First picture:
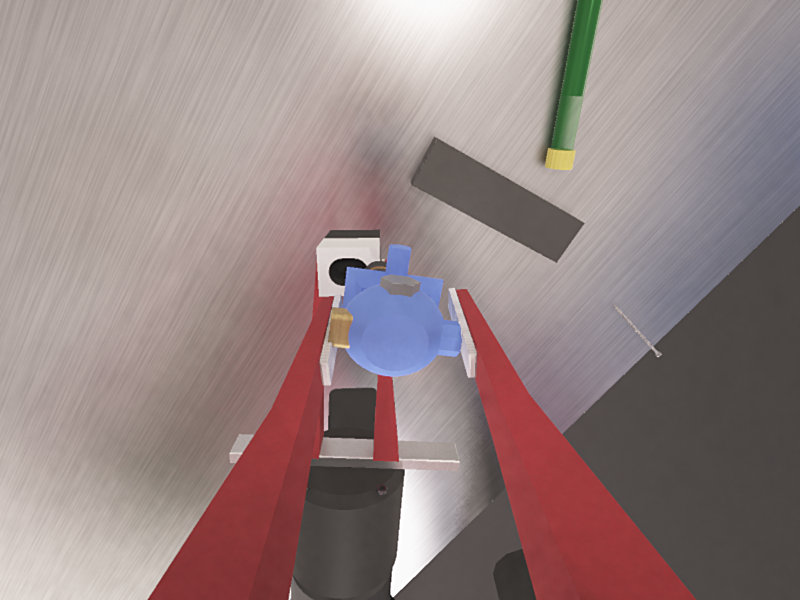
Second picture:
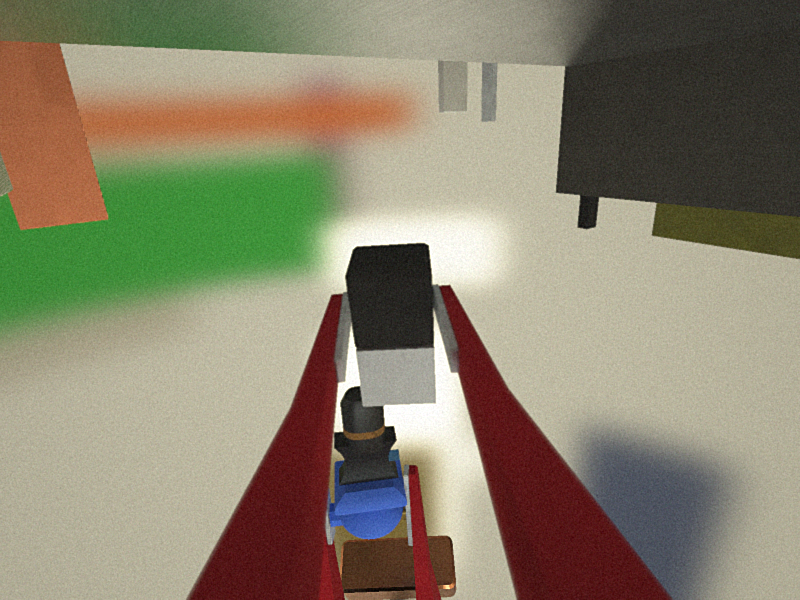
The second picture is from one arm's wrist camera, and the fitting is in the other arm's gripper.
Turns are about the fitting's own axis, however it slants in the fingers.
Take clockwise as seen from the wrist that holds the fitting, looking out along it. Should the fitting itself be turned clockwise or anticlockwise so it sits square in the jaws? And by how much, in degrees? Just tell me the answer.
anticlockwise, 11°

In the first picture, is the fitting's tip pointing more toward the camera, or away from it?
away

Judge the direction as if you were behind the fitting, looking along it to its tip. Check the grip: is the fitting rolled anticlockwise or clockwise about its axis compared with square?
clockwise

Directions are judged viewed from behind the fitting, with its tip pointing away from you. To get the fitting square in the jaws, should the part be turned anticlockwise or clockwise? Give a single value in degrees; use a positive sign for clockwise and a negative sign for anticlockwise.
-11
